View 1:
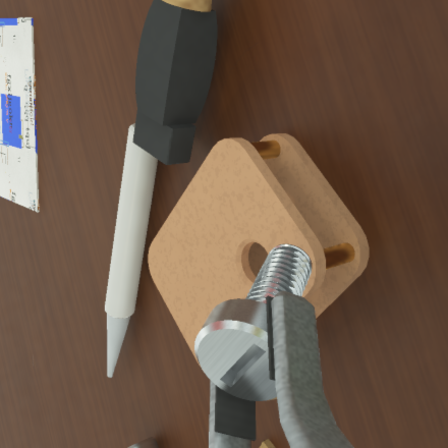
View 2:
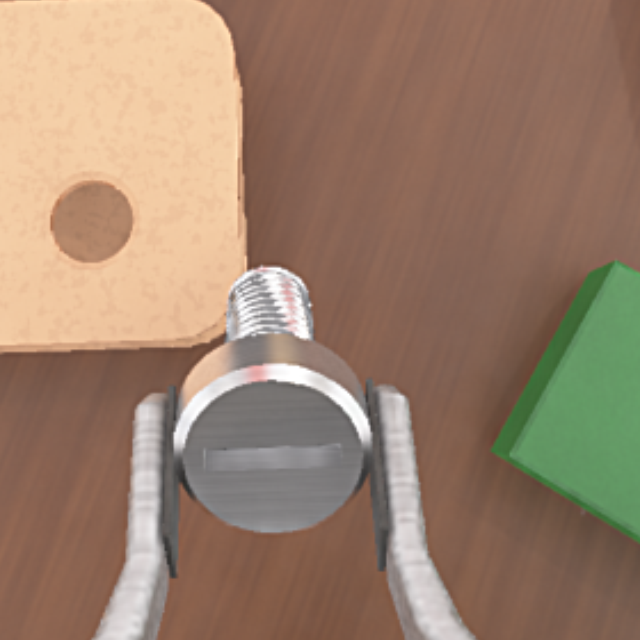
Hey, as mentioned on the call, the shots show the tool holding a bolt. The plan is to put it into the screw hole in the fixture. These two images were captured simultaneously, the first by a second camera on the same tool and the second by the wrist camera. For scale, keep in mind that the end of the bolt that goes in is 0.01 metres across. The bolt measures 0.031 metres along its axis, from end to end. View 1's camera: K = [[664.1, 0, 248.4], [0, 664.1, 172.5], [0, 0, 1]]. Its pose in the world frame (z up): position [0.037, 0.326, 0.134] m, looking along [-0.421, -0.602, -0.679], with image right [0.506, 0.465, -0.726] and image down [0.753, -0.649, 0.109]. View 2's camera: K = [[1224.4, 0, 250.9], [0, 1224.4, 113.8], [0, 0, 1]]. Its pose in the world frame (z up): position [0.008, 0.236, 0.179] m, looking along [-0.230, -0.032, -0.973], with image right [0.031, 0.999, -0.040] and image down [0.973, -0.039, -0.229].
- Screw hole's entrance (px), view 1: [252, 264]
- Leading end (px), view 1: [290, 261]
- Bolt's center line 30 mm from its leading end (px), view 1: [243, 362]
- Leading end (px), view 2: [268, 301]
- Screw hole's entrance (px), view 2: [90, 220]
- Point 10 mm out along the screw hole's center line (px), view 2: [76, 208]
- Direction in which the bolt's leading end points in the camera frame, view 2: [0.00, -0.33, 0.94]
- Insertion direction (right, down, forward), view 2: [0.04, 0.23, 0.97]
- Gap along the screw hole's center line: 13 mm
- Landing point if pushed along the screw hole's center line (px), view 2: [271, 309]
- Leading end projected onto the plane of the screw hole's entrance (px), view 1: [329, 250]
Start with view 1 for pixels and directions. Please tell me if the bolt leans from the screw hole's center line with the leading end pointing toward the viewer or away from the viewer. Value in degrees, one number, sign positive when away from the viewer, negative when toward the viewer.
15.7
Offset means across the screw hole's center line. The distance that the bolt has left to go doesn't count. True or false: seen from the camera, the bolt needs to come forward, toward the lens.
False
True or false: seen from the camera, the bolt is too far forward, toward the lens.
True
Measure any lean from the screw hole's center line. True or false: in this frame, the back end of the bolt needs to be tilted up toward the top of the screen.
True
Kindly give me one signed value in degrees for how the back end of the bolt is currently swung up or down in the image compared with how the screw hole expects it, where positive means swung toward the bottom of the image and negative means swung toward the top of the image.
+29.2°
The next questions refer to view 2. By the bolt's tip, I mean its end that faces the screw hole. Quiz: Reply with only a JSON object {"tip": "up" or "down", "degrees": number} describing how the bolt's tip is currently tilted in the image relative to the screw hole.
{"tip": "up", "degrees": 32.7}
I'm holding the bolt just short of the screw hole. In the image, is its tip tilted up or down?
Up
